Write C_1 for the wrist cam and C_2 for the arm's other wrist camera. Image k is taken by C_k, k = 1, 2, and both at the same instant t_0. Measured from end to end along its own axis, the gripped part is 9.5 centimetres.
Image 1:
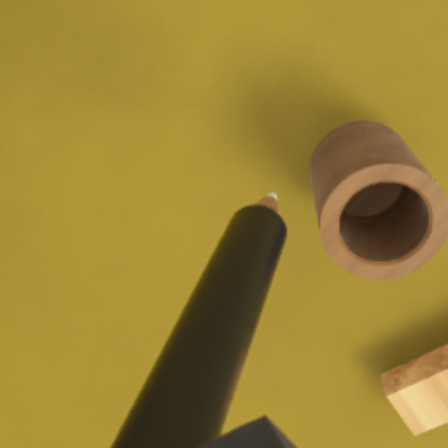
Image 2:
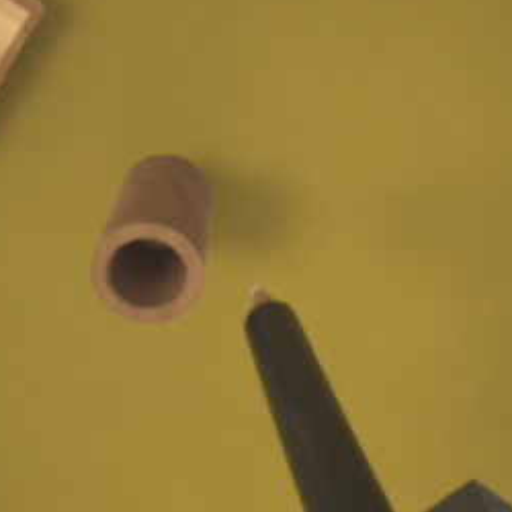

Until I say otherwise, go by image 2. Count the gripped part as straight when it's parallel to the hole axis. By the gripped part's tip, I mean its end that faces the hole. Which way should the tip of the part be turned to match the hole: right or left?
Right
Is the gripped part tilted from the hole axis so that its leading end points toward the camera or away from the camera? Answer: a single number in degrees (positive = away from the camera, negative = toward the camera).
8
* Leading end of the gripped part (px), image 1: (273, 194)
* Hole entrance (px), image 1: (384, 224)
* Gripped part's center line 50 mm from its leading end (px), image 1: (189, 389)
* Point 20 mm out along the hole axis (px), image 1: (407, 274)
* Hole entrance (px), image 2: (146, 275)
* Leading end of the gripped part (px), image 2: (256, 287)
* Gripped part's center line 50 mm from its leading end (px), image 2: (337, 487)
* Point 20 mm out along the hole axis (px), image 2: (132, 345)
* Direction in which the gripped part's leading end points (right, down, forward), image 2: [-0.33, -0.50, 0.80]
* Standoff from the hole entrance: 4.0 mm
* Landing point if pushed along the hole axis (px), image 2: (255, 274)
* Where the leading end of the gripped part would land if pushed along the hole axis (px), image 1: (273, 187)
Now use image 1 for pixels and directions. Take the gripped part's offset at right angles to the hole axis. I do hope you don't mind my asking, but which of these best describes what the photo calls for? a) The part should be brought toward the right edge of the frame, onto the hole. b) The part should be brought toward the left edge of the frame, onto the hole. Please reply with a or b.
a
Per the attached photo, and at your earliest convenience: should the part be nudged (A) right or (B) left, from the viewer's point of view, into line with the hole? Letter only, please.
A
